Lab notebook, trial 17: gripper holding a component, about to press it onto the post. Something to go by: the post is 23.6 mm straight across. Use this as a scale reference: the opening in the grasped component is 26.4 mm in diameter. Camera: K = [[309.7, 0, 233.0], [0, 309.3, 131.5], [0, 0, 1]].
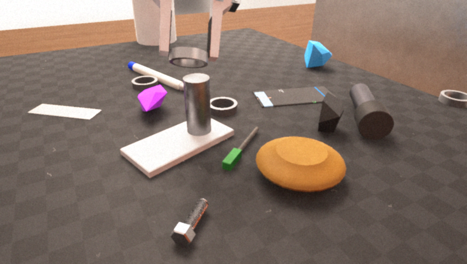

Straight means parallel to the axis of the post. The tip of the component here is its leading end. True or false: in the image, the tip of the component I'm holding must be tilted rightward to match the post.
True
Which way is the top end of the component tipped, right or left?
It's tipped right.
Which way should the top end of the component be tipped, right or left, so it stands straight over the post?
It should be tipped left.
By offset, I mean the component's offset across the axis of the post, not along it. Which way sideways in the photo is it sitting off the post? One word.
left
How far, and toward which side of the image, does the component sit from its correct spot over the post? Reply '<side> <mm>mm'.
left 5.9mm
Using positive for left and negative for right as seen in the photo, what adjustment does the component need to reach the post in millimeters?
-5.9 mm
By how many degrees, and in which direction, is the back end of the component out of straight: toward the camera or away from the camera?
32°, away from the camera
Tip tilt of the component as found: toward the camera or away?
As found, the tip is tilted 32° toward the camera.
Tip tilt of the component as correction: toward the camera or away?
As correction, the tip should be tilted 32° away from the camera.
